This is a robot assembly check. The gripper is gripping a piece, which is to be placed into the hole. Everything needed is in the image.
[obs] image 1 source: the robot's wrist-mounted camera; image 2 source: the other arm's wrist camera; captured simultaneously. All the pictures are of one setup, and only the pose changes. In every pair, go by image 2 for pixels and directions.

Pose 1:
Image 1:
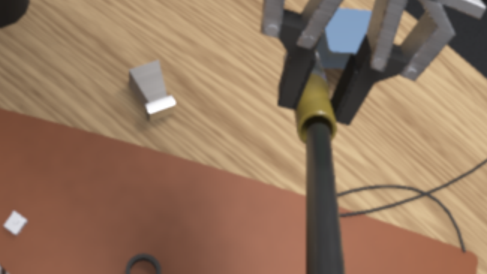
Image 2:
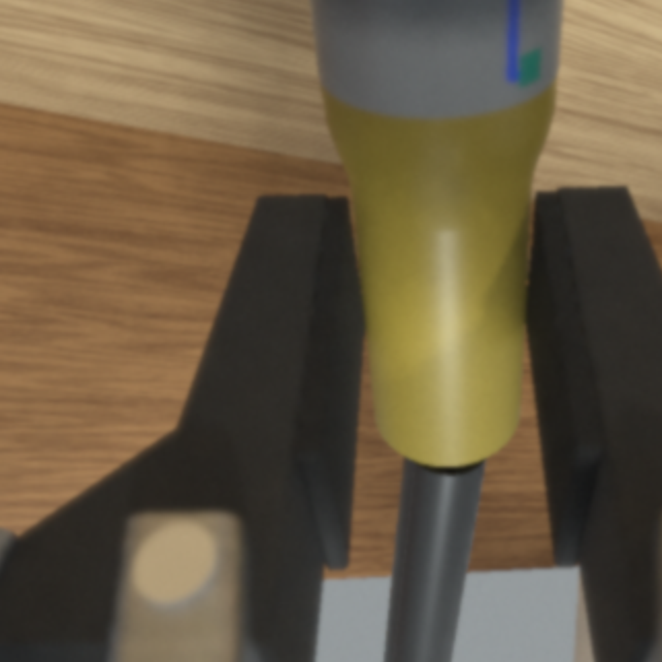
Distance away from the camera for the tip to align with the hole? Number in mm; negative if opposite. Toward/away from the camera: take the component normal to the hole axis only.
0.4
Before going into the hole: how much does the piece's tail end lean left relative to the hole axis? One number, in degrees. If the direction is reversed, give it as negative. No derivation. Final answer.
7

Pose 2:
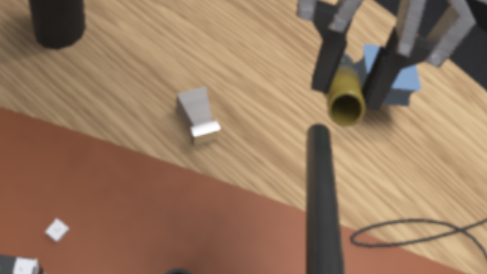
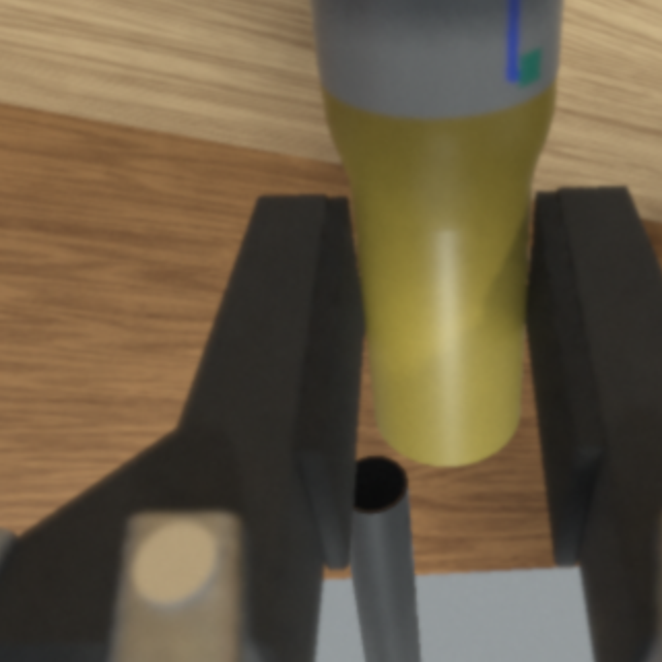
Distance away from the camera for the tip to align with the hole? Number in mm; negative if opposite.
-8.7
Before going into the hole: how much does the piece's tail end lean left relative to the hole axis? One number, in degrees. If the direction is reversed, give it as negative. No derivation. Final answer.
0

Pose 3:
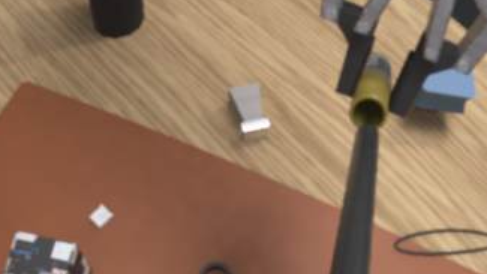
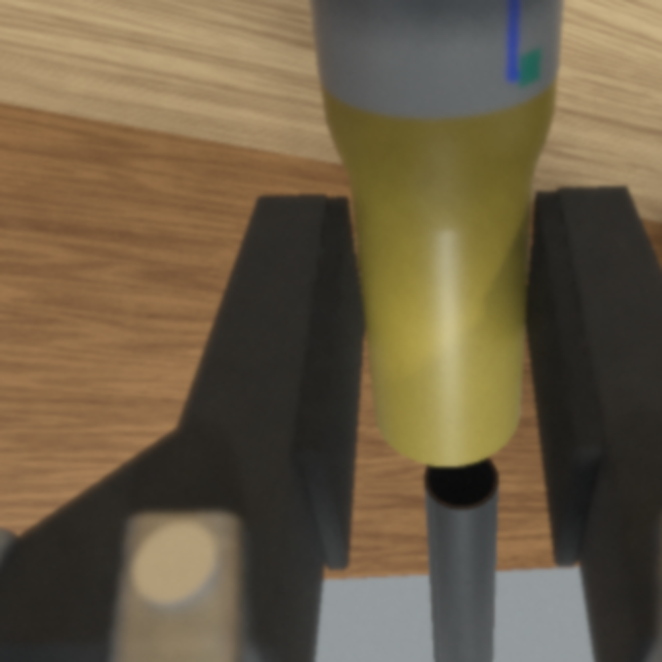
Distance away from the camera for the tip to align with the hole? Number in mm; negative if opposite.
-3.8
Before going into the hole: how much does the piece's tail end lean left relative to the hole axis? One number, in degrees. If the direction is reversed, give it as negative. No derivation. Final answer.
0

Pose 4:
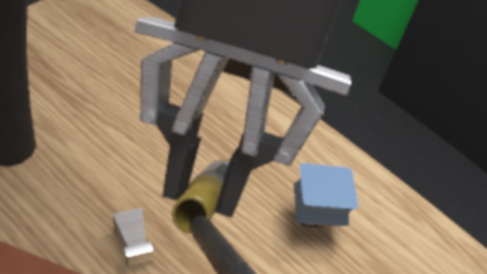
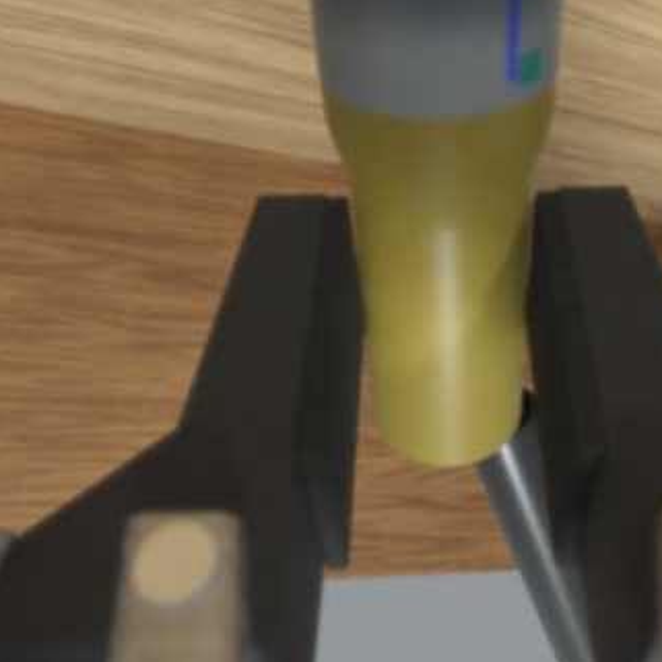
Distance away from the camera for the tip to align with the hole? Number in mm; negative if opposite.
-3.0
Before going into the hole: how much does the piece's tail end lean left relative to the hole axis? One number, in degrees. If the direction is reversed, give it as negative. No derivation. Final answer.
-18

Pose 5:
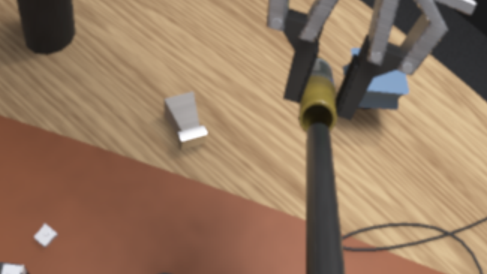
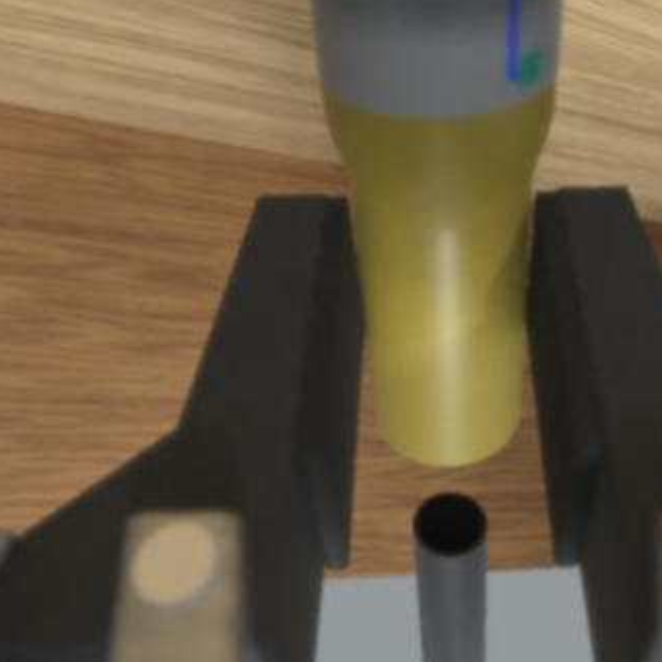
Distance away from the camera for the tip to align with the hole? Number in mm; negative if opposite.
0.0
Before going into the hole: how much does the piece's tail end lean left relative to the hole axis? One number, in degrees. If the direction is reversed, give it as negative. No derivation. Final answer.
0
